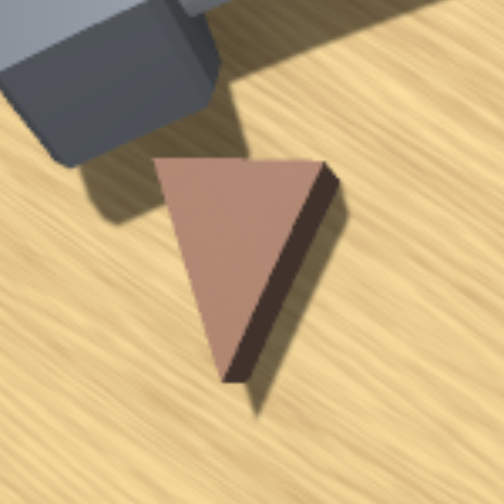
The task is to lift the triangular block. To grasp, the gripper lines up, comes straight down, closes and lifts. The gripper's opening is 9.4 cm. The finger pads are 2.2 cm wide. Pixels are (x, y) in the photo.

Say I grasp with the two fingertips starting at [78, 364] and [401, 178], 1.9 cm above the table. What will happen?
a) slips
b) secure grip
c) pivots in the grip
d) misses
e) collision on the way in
b
